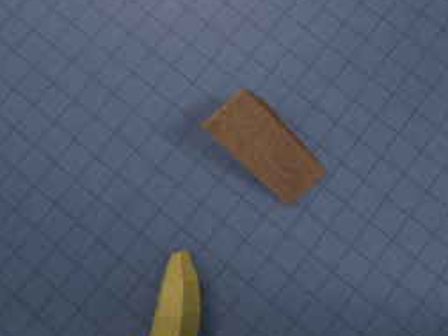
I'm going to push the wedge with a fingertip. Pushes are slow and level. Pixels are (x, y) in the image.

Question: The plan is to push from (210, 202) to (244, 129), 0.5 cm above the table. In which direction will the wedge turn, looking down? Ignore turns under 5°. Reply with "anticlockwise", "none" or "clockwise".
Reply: clockwise
